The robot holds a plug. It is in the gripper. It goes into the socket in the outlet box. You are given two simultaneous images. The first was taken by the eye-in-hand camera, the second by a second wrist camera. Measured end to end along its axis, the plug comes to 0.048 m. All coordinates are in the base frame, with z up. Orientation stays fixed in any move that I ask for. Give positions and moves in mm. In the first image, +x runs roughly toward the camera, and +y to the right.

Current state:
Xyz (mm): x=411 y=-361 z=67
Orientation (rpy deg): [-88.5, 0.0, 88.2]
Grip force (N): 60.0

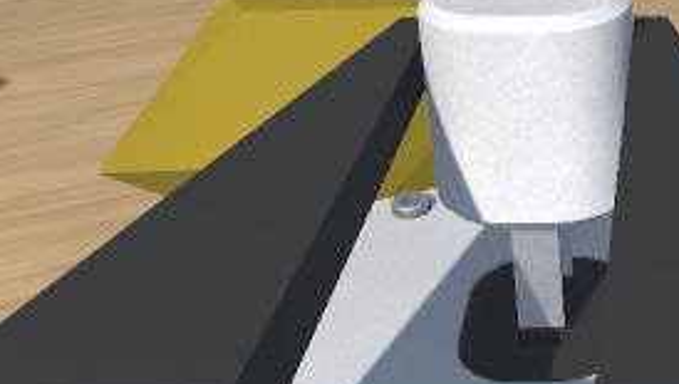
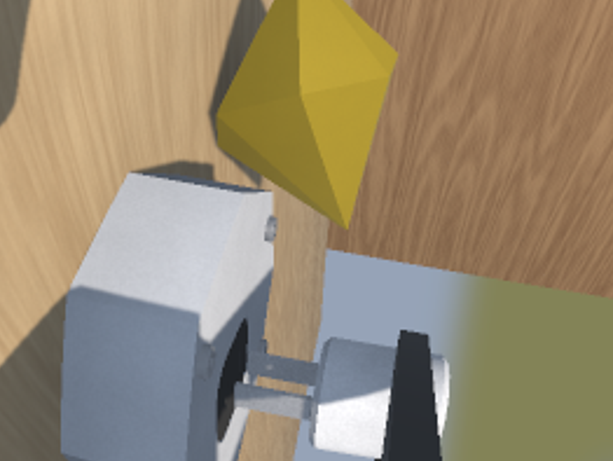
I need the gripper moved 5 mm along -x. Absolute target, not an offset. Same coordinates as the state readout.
x=406 y=-361 z=67
